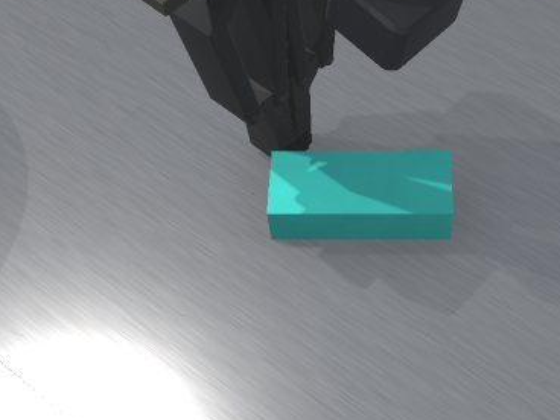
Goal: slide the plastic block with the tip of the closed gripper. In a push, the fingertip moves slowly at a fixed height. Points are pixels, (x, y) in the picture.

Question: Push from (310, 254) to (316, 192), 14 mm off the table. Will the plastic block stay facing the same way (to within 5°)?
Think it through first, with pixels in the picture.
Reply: In the picture, it goes mostly up.
The center of mass is at (360, 195). Projected to the push's height, it's at (360, 190).
The push's line passes left of the center of mass.
Pushing up, left of the center of mass, turns it clockwise.
Answer: No.
